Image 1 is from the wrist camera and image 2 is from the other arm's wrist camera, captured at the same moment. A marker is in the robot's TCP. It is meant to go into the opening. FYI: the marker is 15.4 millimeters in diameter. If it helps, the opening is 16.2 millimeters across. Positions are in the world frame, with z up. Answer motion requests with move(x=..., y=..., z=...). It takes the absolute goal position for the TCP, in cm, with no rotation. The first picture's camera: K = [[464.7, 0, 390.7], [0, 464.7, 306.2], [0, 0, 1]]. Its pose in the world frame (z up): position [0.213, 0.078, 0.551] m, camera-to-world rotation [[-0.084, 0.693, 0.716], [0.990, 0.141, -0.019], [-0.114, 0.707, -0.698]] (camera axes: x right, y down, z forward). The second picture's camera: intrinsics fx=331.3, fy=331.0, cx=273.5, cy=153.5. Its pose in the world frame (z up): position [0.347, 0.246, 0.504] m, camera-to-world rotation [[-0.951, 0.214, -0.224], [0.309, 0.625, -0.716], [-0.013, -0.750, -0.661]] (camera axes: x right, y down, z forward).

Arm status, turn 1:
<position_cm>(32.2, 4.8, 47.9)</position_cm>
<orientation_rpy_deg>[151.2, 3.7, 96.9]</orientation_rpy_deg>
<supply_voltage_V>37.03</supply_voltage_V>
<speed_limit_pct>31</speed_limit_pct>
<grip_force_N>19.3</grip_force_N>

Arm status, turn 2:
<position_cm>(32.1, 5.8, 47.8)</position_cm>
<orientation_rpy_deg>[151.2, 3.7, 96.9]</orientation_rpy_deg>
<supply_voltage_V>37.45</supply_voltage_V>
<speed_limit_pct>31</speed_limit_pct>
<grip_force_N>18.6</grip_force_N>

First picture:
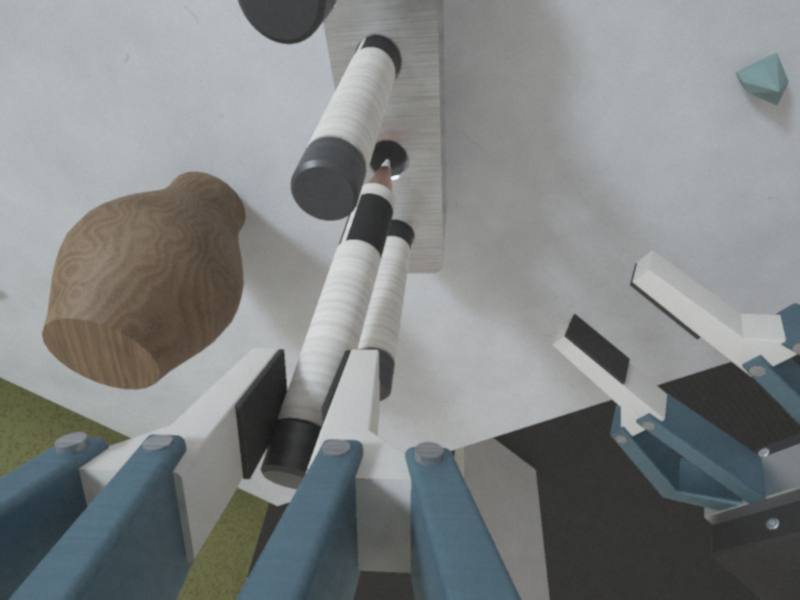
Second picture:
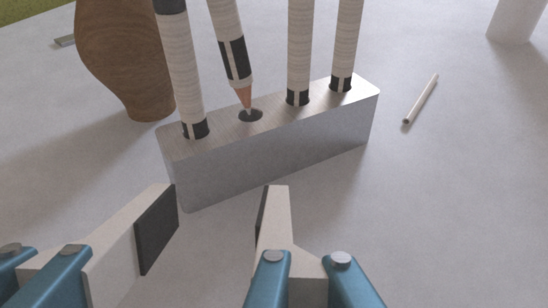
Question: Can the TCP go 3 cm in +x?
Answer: move(x=35.1, y=5.8, z=47.8)

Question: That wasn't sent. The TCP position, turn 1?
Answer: (32.2, 4.8, 47.9)

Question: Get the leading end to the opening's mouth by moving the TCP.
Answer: move(x=32.1, y=5.8, z=47.8)
